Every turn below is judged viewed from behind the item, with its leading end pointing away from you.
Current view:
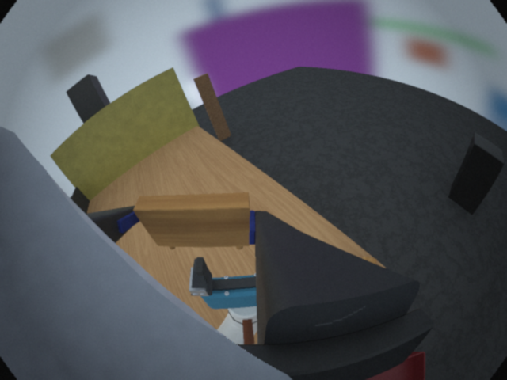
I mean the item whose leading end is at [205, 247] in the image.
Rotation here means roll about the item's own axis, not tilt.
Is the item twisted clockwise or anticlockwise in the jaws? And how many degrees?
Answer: anticlockwise, 4°
